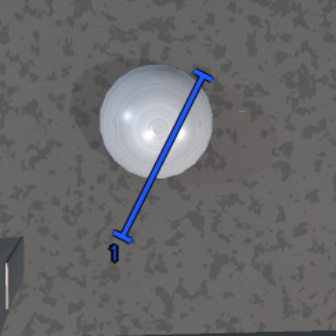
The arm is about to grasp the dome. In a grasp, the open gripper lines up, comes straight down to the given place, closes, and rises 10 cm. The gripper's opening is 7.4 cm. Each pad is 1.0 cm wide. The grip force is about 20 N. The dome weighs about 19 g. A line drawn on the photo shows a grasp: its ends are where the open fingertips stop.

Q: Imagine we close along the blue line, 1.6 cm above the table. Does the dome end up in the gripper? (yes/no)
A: no
